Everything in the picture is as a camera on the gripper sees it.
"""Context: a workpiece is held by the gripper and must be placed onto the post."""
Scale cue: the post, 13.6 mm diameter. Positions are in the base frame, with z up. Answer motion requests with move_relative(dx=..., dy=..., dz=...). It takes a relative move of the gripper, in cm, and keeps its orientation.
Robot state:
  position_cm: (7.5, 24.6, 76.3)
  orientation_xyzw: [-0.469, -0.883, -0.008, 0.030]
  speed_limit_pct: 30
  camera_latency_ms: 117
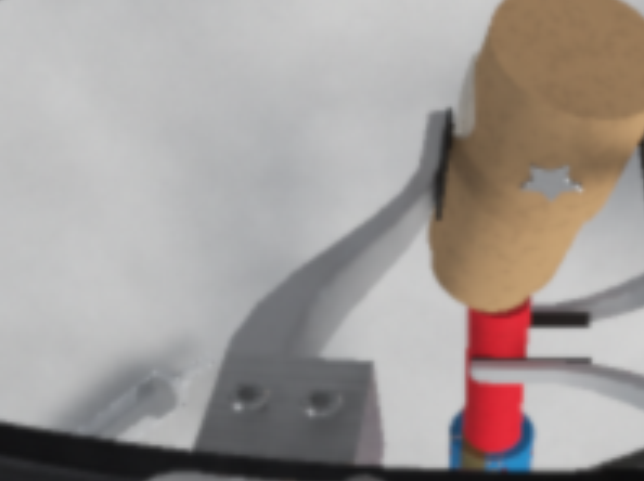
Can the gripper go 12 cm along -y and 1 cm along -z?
move_relative(dx=0.0, dy=-12.0, dz=-1.0)
